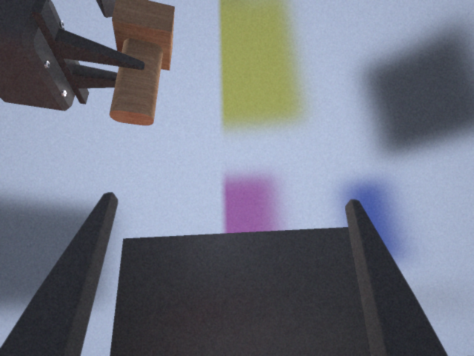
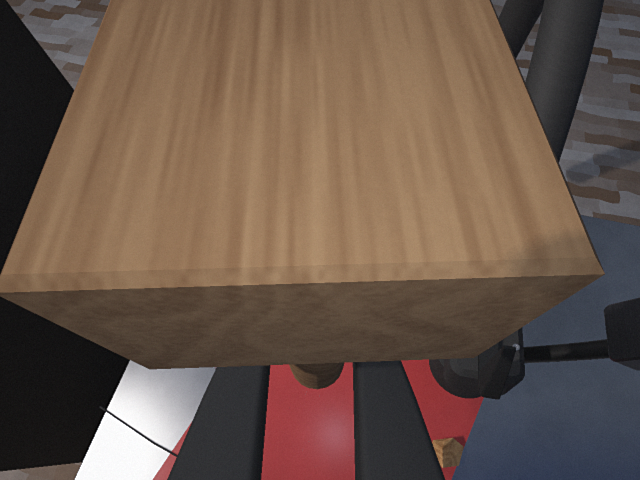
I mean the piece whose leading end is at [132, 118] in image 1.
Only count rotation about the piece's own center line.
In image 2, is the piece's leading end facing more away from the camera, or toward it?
Away
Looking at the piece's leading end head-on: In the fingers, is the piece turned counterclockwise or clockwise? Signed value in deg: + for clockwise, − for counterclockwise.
3
